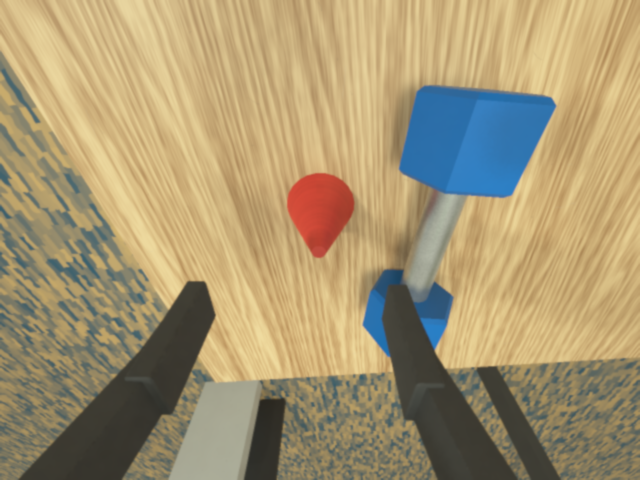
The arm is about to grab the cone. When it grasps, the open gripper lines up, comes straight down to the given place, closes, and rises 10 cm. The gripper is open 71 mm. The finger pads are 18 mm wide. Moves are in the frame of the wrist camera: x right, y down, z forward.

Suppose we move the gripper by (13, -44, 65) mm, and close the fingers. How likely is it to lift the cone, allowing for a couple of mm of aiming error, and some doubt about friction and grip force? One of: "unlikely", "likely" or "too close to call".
too close to call

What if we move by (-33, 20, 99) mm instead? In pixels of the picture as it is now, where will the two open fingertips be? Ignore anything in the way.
(221, 297) and (311, 298)

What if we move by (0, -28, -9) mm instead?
(201, 229) and (390, 232)

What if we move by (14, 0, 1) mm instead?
(245, 298) and (416, 301)

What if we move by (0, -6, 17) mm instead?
(226, 278) and (375, 281)

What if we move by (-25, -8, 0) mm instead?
(152, 278) and (324, 281)

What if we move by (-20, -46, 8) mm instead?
(174, 191) and (335, 194)

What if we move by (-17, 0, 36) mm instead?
(208, 284) and (337, 286)

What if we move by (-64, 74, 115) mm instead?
(192, 356) and (275, 358)
